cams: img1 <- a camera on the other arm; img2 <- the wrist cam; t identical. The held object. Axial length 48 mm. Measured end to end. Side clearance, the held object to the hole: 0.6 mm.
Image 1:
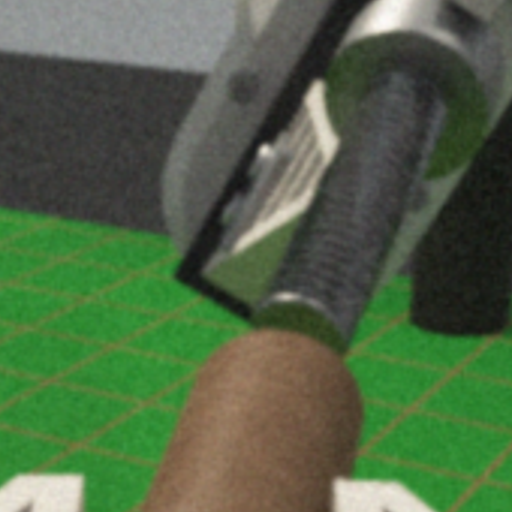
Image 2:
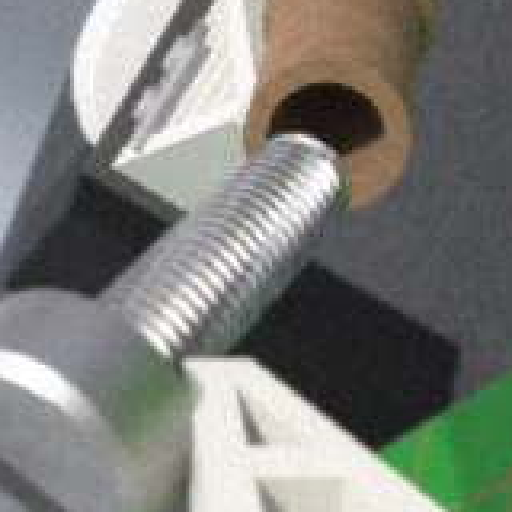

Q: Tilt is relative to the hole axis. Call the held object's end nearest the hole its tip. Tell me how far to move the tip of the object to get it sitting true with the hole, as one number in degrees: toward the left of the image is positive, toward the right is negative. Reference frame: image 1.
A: -5.4°

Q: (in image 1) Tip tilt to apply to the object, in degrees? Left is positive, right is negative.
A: -5.4°

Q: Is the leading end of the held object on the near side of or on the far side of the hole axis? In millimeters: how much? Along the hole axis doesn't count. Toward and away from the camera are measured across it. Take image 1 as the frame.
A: near side, 1.5 mm

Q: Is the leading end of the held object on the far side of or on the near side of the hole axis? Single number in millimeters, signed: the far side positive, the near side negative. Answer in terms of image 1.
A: -1.5

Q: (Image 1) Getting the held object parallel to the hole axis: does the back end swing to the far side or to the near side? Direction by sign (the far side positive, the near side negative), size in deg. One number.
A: 17.2
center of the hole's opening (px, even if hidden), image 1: (277, 409)
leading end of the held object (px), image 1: (297, 338)
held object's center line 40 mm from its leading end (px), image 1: (407, 102)
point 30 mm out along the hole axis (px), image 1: (321, 269)
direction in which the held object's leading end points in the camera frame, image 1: [-0.33, 0.75, -0.57]
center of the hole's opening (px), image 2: (325, 138)
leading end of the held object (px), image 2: (300, 184)
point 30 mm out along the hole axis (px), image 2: (294, 303)
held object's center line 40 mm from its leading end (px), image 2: (70, 420)
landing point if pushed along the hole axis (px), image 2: (311, 131)
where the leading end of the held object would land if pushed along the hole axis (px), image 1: (279, 395)

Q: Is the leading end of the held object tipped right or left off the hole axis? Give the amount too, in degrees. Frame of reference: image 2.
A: right, 17.9 degrees
